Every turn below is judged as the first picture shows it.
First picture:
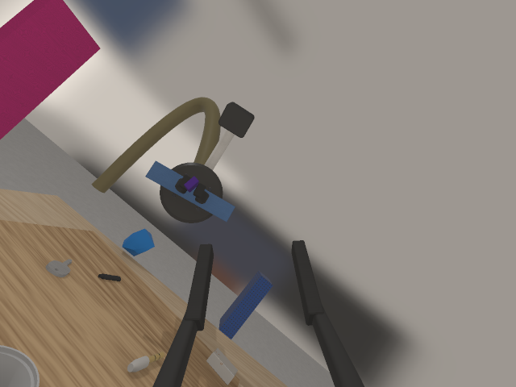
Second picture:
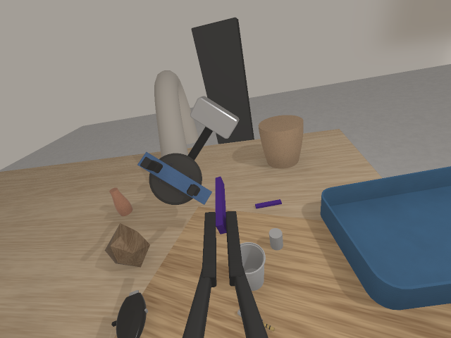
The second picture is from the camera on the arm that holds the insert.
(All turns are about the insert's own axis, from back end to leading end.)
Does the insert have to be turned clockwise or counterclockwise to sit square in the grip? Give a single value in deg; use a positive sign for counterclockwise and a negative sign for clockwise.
18

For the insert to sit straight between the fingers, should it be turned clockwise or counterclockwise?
counterclockwise
